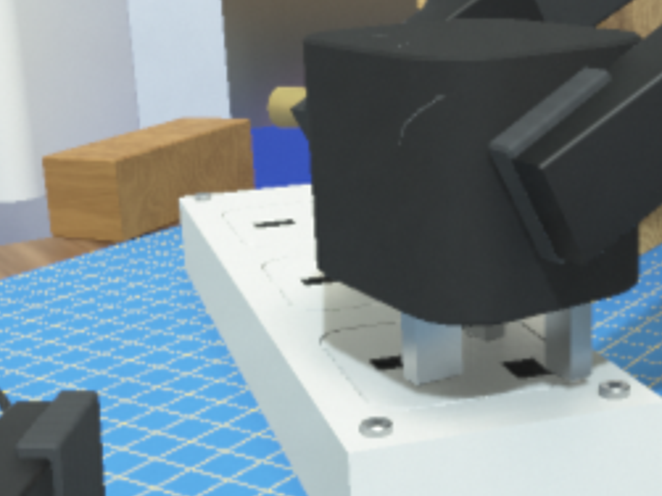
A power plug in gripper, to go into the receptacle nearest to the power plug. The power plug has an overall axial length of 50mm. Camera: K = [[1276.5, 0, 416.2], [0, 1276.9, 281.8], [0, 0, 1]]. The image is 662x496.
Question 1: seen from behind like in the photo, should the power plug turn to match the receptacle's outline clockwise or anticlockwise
clockwise

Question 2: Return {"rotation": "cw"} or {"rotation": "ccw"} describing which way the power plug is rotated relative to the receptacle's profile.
{"rotation": "ccw"}

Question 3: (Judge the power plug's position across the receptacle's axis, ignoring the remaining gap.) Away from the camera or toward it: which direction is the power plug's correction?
Away from the camera.

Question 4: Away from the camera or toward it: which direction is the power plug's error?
Toward the camera.

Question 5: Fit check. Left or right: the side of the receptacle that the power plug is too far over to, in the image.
Right

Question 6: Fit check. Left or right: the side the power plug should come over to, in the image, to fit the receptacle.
Left

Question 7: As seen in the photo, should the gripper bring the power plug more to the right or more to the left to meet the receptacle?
It should bring it more to the left.
